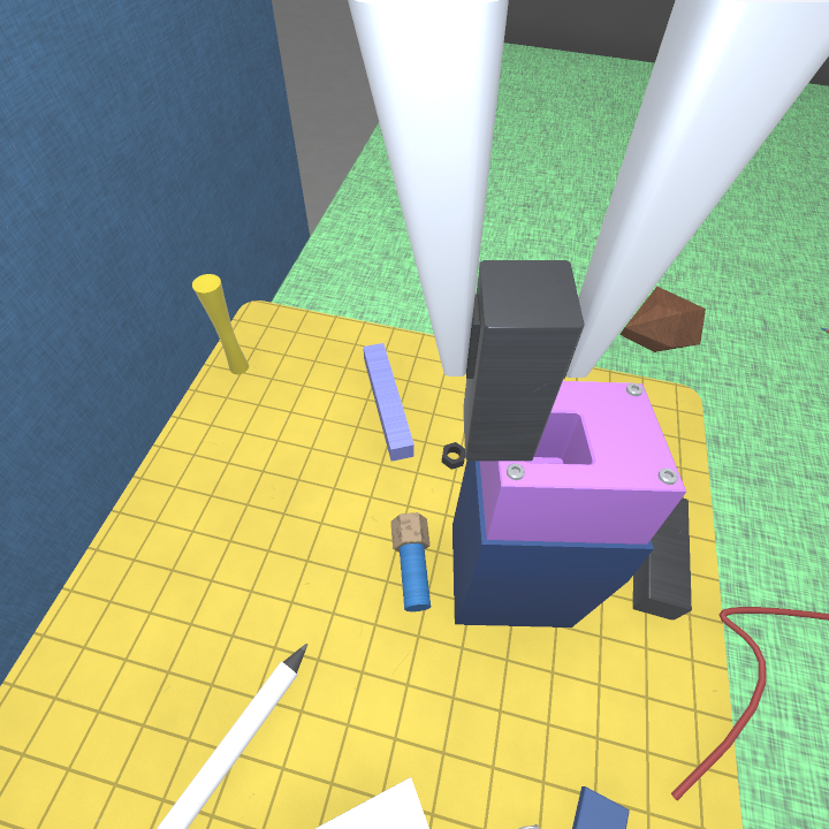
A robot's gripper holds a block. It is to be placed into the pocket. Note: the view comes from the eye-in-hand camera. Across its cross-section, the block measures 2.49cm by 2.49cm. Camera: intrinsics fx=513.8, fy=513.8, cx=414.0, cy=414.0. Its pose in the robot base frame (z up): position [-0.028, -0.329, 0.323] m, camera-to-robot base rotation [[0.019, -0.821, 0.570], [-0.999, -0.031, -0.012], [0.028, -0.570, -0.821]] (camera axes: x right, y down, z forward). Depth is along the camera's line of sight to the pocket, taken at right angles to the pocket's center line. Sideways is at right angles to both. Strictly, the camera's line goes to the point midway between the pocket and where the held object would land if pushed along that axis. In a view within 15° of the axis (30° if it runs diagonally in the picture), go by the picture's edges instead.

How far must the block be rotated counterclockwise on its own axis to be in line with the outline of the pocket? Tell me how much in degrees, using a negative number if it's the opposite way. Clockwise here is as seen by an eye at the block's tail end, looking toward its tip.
0

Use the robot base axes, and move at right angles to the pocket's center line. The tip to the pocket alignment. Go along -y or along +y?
-y

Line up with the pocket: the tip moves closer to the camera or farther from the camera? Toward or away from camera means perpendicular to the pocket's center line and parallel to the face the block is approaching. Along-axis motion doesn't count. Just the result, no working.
farther

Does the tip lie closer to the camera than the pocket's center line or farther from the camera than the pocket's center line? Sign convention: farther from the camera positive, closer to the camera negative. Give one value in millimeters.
-8.9

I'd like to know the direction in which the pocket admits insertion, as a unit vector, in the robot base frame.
[-0.13, 0.00, -0.99]

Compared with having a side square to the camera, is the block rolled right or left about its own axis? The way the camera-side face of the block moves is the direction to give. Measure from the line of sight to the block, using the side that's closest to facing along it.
right

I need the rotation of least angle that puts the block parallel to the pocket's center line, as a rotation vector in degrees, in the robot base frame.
[2, 9, 0]

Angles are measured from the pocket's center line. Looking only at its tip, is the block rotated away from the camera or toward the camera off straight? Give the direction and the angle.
Away from the camera, 10°

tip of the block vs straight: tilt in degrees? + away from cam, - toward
+10°
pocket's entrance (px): (553, 435)
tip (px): (497, 432)
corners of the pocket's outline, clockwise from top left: (516, 409), (580, 411), (594, 463), (525, 461)
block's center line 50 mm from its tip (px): (517, 345)
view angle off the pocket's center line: 43°
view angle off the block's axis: 32°
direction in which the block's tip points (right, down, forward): [0.02, 0.54, 0.84]
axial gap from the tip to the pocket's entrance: 2.6 mm
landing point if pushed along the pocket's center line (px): (496, 436)
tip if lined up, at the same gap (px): (555, 431)
